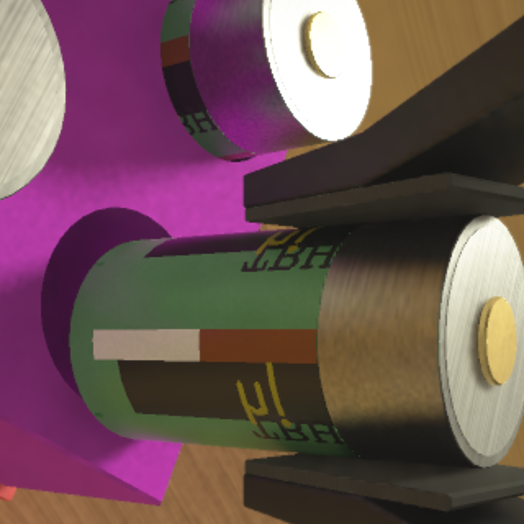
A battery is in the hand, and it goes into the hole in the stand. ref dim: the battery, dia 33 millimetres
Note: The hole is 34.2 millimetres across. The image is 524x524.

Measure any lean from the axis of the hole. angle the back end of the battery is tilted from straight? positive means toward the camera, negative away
-3.4°
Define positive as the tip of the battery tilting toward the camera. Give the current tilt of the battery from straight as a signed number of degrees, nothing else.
3.4
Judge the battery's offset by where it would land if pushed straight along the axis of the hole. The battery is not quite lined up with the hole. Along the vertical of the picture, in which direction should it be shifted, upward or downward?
Upward
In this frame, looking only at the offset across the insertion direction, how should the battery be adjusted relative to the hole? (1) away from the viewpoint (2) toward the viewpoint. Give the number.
2
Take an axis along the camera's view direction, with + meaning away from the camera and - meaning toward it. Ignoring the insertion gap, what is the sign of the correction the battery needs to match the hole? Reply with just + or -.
-
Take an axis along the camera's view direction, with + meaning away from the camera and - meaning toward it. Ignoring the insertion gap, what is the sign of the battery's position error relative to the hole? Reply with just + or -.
+
